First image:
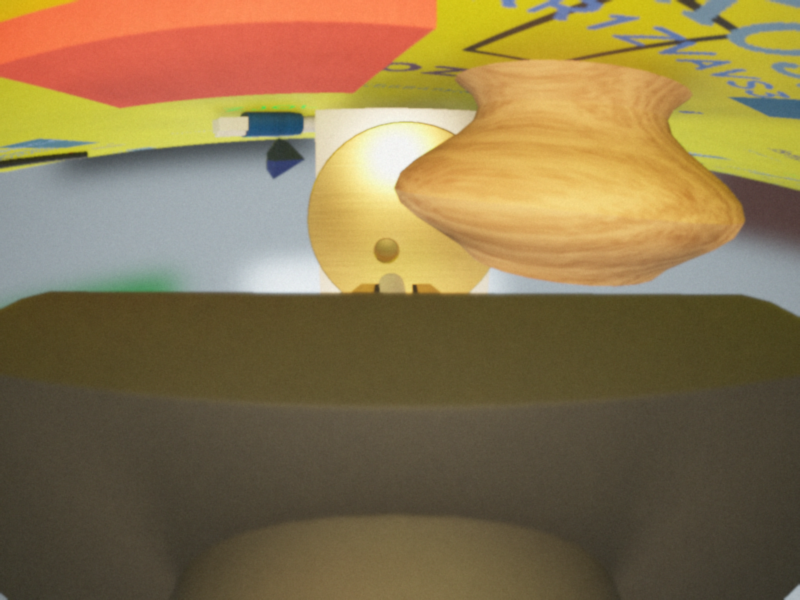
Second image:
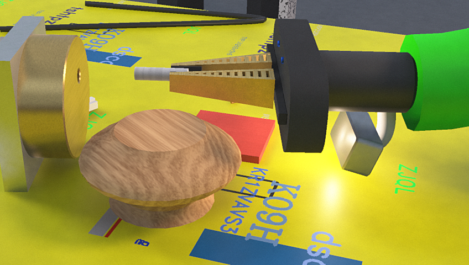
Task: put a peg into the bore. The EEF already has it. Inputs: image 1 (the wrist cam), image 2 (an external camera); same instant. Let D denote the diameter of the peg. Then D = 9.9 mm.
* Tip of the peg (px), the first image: (391, 285)
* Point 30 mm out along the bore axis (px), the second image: (118, 76)
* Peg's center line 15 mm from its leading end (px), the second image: (155, 74)
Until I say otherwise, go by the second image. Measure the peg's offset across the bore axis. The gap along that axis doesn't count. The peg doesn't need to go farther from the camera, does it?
Yes, it does.
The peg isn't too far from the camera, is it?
No, it isn't.
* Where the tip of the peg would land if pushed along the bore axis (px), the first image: (392, 259)
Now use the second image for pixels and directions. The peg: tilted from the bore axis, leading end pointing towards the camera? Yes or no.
No
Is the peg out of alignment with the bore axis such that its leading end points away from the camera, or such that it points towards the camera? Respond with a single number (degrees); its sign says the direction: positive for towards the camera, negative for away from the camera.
-3
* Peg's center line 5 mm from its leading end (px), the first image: (391, 289)
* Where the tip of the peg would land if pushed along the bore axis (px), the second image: (77, 72)
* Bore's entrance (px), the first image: (386, 250)
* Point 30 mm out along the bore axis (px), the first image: (384, 266)
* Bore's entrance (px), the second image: (78, 75)
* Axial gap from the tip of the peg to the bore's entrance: 42.8 mm
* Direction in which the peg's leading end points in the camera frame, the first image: [-0.07, -0.32, 0.94]
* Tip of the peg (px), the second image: (135, 73)
